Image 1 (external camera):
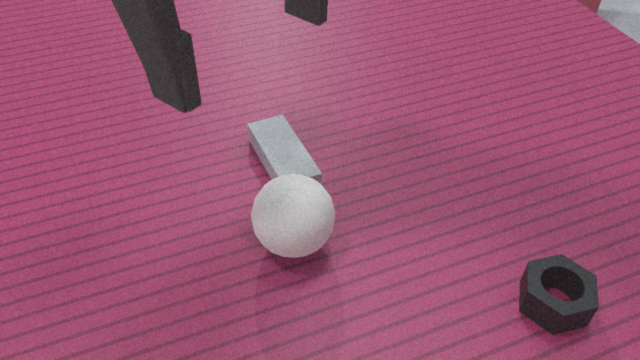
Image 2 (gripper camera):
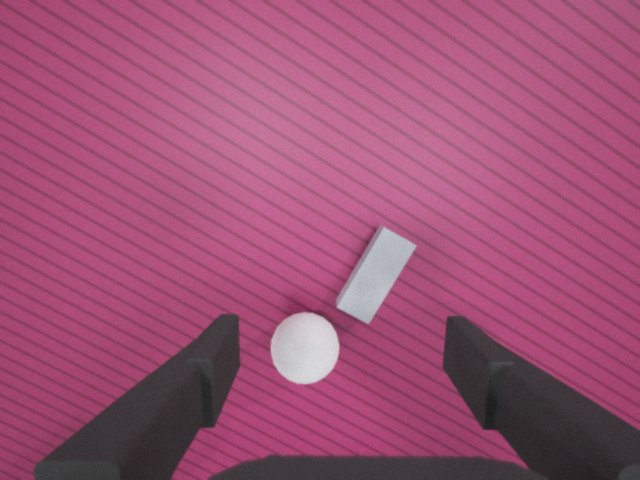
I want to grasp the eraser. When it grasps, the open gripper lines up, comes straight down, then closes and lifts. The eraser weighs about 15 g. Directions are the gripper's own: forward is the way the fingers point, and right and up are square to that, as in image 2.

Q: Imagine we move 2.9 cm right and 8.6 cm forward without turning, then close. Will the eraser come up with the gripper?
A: Yes
